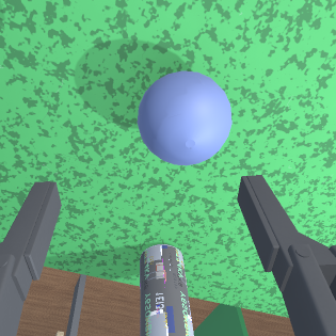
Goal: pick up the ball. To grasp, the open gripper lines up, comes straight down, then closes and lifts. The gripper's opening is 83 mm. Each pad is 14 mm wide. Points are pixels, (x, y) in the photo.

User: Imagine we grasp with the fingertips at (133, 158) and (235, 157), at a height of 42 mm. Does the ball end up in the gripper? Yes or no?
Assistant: No
